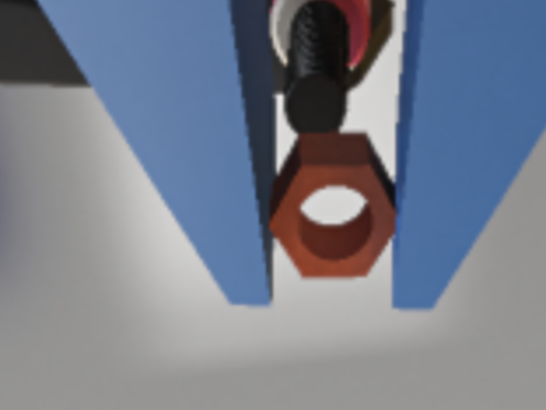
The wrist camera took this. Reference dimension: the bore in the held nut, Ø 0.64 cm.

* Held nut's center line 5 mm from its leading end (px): (334, 224)

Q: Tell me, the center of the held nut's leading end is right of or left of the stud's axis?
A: Right

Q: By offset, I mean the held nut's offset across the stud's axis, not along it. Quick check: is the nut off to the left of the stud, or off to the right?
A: It's off to the right.
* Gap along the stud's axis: 12 mm
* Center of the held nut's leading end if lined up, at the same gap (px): (310, 187)
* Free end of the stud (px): (315, 109)
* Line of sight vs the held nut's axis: 31°
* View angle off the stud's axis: 28°
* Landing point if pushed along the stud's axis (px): (335, 111)
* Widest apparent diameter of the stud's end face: 68 px
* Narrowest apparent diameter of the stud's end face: 63 px
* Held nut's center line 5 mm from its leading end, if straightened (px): (330, 224)

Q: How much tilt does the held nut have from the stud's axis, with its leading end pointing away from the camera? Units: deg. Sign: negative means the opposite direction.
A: 0
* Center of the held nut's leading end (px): (332, 188)
